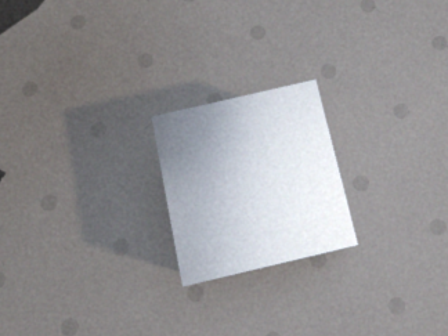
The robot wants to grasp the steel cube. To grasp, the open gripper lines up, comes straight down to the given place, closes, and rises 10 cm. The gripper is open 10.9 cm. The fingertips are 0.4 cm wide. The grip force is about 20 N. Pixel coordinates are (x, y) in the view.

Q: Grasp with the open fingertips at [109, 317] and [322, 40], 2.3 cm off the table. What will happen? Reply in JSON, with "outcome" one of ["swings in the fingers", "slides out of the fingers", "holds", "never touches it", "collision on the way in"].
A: {"outcome": "slides out of the fingers"}
